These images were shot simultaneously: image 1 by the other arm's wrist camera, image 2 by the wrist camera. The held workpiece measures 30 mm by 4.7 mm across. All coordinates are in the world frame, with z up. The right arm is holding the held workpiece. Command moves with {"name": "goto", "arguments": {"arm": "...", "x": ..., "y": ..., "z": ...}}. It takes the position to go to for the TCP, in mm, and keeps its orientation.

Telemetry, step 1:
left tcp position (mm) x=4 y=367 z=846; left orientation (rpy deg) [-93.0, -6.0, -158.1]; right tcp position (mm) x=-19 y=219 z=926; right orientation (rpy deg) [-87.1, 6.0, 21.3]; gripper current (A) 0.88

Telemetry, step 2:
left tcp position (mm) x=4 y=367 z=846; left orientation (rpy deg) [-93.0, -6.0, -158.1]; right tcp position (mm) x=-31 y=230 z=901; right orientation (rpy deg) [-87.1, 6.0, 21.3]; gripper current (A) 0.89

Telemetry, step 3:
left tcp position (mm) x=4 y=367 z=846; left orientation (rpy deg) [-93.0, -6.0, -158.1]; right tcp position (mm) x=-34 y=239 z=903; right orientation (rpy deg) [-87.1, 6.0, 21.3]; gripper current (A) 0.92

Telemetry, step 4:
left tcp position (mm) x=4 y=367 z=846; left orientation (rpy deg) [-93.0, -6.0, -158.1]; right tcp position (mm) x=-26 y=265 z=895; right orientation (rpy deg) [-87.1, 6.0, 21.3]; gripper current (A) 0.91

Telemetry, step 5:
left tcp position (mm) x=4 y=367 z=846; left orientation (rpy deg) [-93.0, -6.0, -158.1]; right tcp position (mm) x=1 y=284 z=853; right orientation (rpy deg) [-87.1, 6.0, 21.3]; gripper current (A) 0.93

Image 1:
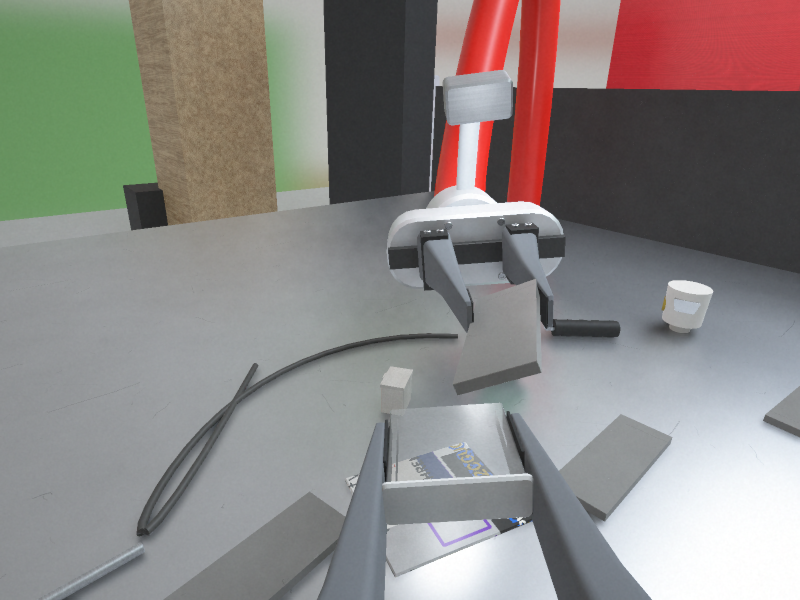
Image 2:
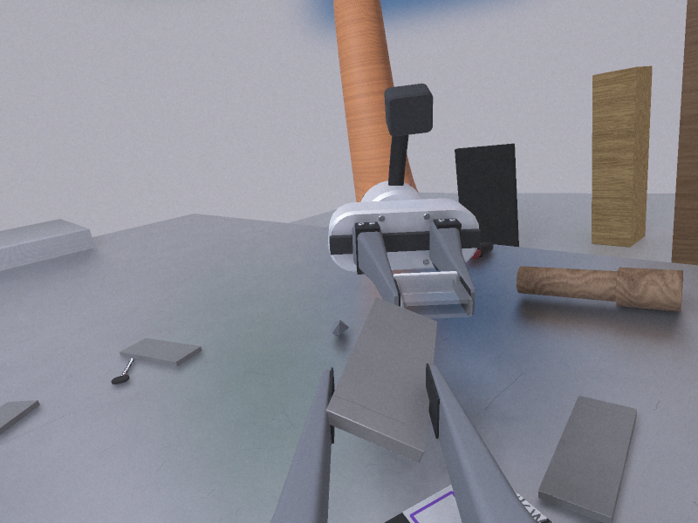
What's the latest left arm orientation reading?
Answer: [-93.0, -6.0, -158.1]
